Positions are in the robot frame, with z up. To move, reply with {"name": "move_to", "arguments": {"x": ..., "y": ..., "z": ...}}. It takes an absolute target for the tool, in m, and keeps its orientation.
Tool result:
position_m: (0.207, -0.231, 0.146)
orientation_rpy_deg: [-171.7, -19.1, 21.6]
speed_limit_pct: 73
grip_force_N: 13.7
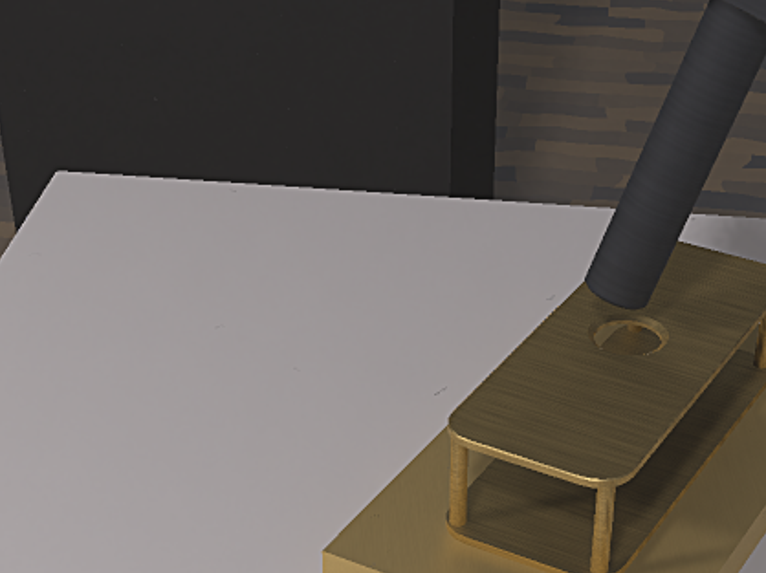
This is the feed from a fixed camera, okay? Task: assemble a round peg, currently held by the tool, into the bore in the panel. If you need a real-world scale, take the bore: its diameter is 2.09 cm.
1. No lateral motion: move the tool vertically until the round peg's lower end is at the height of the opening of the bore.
{"name": "move_to", "arguments": {"x": 0.207, "y": -0.231, "z": 0.133}}
